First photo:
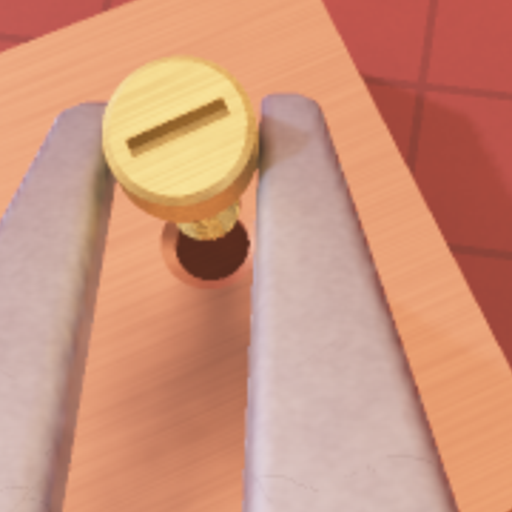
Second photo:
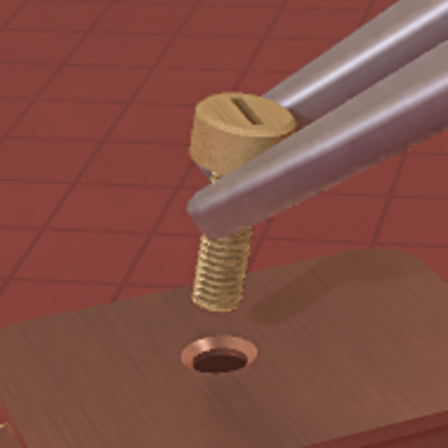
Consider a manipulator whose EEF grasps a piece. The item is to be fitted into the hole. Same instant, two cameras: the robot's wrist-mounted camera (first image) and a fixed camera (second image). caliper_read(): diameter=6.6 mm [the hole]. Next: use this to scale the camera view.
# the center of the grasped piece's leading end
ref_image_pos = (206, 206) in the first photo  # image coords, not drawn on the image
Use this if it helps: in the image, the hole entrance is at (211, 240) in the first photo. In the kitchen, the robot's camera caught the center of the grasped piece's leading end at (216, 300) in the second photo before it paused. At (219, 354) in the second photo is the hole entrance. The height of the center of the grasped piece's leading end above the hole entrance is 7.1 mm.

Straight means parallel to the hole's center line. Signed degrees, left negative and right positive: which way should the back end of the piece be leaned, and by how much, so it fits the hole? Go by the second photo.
-11°
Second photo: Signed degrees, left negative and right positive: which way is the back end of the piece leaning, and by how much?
+11°
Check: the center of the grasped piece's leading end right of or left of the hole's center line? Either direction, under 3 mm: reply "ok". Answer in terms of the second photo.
ok
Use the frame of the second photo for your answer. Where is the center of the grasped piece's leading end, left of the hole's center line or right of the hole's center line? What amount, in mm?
right, 0.1 mm
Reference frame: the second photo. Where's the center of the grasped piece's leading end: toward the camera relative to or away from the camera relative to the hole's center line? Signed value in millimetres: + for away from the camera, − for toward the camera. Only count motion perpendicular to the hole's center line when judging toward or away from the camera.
0.2
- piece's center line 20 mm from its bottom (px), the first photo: (183, 143)
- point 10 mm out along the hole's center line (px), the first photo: (201, 191)
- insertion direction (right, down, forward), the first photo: [0.03, 0.57, 0.82]
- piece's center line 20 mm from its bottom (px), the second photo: (241, 146)
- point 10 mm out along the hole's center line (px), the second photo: (214, 279)
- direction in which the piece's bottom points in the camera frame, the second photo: [-0.18, 0.90, 0.39]
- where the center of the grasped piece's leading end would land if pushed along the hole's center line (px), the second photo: (219, 353)
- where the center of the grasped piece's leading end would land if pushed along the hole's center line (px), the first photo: (214, 241)
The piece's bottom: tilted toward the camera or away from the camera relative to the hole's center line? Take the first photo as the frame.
away
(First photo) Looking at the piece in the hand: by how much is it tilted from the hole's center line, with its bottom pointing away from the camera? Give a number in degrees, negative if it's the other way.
11
